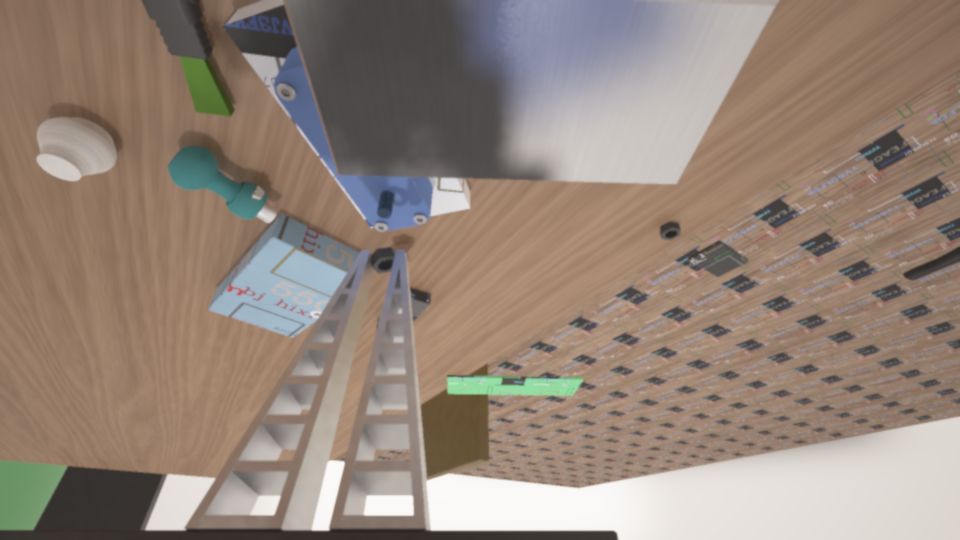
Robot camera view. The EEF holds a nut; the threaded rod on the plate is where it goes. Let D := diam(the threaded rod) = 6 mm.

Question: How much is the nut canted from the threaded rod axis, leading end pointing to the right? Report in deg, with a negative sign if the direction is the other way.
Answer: -21
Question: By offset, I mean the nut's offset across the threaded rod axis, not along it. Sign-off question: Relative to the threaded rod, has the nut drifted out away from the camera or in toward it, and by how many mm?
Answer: Out away from the camera, 6.8 mm
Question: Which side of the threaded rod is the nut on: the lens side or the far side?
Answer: the far side
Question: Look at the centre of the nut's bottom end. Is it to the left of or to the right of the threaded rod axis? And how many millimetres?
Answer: Right, 2.5 mm
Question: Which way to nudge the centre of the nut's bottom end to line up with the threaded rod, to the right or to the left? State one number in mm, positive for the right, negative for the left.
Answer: -2.5
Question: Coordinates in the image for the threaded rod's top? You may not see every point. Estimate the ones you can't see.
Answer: (384,214)
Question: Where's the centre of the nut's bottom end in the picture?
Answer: (383,255)
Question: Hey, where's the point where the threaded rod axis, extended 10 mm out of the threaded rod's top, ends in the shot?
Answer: (380,232)
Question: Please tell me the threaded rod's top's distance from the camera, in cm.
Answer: 17.2 cm
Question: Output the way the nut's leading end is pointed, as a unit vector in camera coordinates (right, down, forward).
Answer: [-0.37, -0.76, 0.53]
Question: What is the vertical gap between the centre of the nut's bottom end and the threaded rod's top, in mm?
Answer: 15.5 mm
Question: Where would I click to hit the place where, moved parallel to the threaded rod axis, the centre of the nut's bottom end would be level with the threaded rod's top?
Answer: (388,226)
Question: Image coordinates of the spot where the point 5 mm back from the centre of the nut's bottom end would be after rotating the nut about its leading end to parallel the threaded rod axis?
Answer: (381,265)
